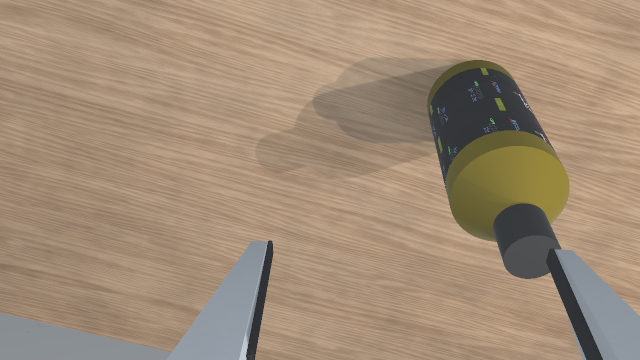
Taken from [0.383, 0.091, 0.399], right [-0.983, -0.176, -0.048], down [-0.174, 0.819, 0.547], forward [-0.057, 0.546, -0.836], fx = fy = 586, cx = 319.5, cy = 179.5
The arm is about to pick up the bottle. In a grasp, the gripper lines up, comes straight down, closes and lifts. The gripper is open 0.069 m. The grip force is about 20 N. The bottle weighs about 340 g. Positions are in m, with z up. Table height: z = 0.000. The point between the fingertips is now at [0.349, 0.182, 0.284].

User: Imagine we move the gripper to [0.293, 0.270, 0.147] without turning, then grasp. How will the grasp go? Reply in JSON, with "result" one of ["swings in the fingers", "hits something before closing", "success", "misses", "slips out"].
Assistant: {"result": "hits something before closing"}

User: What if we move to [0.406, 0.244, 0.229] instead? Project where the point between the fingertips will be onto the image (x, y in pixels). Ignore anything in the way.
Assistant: [211, 253]

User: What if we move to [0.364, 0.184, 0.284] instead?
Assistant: [351, 247]
